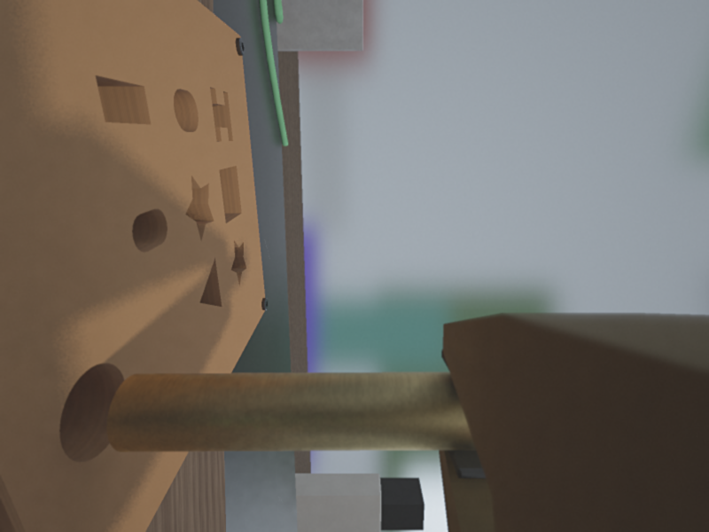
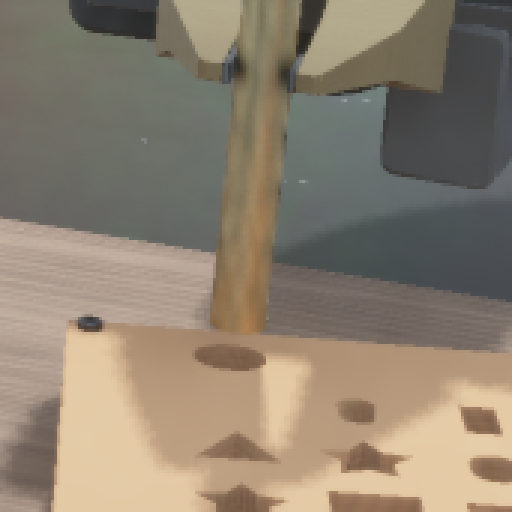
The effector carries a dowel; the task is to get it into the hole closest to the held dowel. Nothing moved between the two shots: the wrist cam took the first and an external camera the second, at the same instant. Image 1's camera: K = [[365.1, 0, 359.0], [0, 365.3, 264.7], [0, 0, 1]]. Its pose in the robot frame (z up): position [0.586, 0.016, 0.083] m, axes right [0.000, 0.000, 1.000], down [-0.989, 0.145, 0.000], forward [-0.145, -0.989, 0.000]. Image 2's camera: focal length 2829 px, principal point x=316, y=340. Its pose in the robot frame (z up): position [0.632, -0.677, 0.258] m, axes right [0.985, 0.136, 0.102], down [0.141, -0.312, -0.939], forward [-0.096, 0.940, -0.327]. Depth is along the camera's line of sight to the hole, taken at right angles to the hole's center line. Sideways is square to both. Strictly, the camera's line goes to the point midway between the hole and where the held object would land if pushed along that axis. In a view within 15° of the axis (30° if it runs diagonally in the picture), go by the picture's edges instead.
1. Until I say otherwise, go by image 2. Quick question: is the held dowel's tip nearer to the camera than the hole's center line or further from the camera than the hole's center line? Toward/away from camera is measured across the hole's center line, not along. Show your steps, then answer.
Image 2: tip at x=237, y=324, hole at x=230, y=357
Image 1: tip at x=132, y=411, hole at x=97, y=410
Let g be the gap along the axis, d the offset away from image 2's camera, and s the offset to the right in image 2
s ≈ 1.0 mm
In image 2 it looks 7.9 mm out along the axis: 0.94 g + 0.34 d = 7.9
In image 1 it looks 5.5 mm out along the axis: 0.83 g - 0.44 d - 0.34 s = 5.5
Solving: g = 7.8 mm, d = 1.5 mm
Answer: Further

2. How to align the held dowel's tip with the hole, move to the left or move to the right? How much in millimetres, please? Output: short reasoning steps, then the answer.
Tip at x=237, y=324, hole at x=230, y=357
Gap along the axis ≈ 7.9 mm
Pushed straight in, it lands at x=234, y=355
Its miss has a component of 4.1 px to the right
Scale that way ≈ 4.21 px/mm
Offset = 4.1 / 4.21 = 1.0 mm
Answer: Left, 1.0 mm

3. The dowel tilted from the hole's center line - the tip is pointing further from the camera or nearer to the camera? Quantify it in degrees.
0°

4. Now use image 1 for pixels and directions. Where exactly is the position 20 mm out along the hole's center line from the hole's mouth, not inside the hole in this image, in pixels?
x=200, y=410

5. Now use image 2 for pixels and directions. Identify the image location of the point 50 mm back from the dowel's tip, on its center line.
x=259, y=121

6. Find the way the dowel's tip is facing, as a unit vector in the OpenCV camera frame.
[-0.11, 0.94, 0.33]

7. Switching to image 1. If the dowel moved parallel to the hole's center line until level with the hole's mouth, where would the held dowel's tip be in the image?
x=90, y=411
